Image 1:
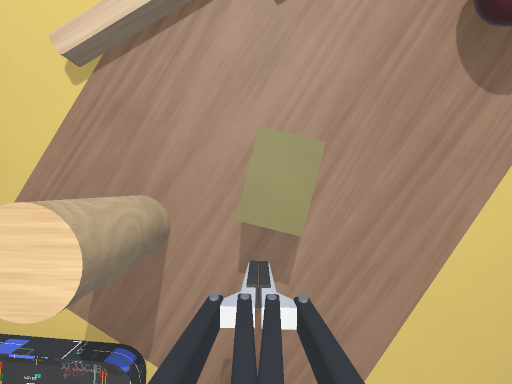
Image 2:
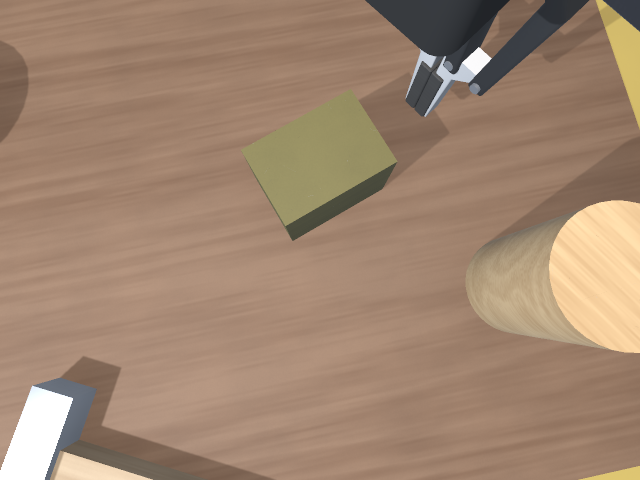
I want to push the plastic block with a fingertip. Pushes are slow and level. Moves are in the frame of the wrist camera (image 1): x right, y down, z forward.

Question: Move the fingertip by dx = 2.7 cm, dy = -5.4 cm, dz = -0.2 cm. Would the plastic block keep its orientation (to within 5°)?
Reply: No.

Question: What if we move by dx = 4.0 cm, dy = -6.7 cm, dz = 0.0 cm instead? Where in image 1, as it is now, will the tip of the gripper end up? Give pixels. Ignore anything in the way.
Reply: (312, 180)
